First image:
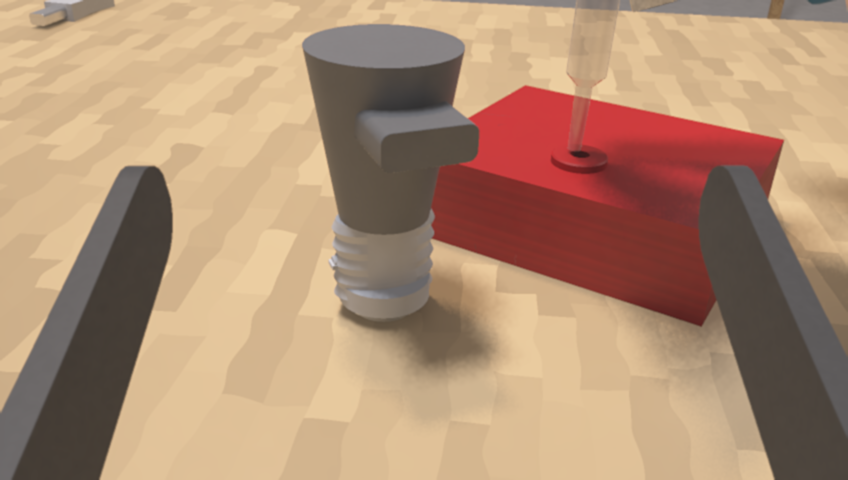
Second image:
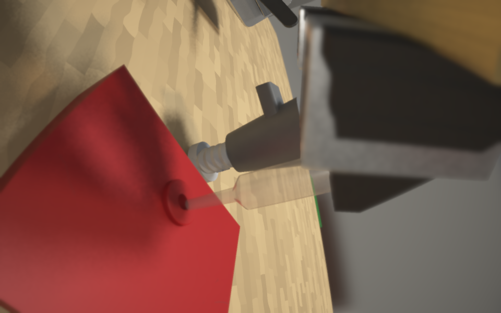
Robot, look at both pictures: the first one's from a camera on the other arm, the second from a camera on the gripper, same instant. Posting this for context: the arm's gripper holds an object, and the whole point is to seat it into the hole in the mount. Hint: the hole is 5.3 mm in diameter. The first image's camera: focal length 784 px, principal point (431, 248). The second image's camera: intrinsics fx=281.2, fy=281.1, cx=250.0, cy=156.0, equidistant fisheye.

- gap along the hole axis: 1.0 mm
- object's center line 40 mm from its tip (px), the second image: (310, 176)
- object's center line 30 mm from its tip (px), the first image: (592, 36)
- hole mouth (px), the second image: (183, 201)
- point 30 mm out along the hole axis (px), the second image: (271, 179)
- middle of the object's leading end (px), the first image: (574, 149)
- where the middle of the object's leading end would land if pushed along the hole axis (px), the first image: (573, 152)
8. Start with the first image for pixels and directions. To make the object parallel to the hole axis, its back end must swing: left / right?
left
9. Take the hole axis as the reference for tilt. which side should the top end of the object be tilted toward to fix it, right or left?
left
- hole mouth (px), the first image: (579, 154)
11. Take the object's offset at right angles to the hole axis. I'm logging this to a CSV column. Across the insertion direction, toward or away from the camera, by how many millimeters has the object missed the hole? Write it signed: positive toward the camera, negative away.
-0.7
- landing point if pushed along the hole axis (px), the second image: (186, 205)
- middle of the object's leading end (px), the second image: (188, 205)
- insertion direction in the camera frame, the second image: [-0.91, 0.27, 0.33]
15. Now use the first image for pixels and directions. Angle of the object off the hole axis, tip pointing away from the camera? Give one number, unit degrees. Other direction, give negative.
-2
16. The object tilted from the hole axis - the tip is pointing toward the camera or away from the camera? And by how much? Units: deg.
toward, 2°
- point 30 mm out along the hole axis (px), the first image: (594, 42)
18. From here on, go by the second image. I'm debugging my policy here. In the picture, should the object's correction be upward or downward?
Upward
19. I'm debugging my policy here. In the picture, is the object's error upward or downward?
Downward
